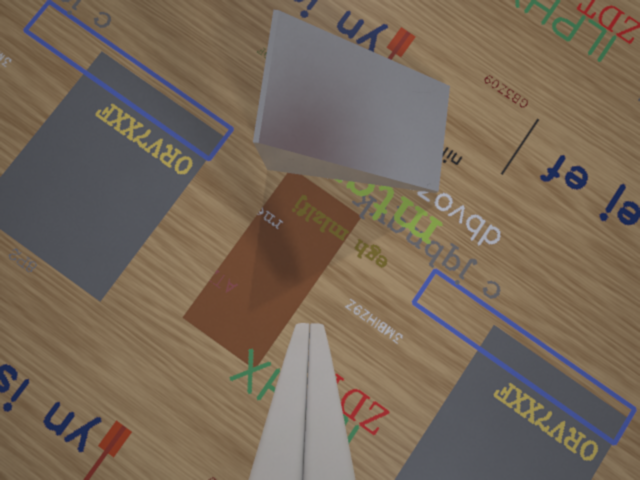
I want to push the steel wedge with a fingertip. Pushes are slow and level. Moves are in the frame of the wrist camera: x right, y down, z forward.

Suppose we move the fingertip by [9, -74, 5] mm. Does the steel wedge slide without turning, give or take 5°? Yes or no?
Yes
